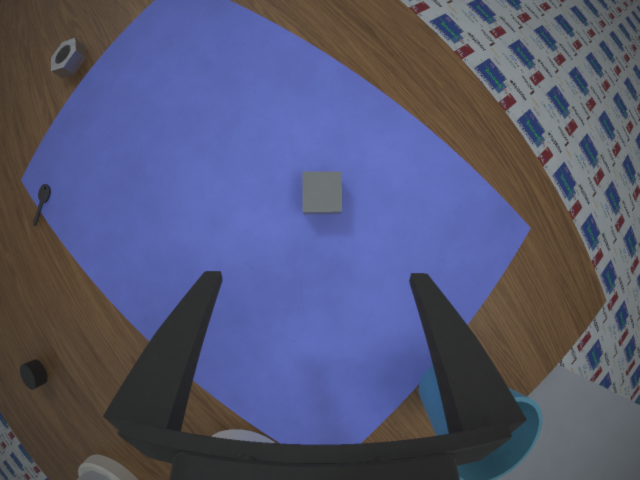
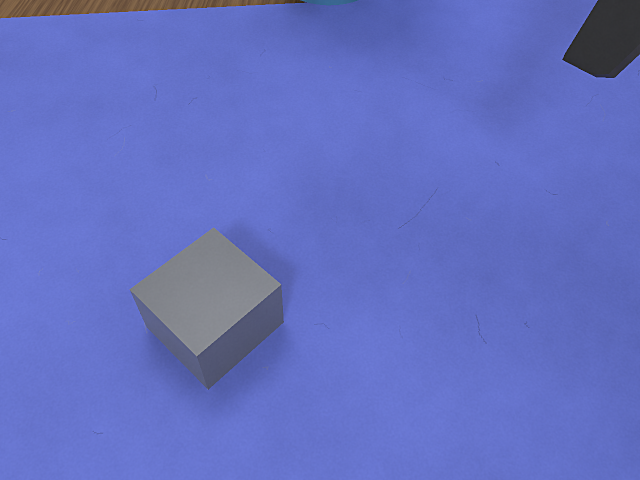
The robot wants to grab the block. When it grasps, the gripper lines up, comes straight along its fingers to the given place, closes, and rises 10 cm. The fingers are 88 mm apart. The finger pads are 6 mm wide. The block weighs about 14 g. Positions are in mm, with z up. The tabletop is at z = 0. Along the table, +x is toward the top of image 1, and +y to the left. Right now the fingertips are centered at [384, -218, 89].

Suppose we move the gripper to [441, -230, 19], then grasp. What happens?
It's held firmly, and lifts cleanly.

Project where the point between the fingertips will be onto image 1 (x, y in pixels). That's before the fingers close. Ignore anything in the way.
[332, 182]

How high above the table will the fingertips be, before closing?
19 mm

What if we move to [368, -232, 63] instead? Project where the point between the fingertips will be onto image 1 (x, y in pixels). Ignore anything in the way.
[340, 301]

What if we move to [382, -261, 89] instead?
[408, 279]
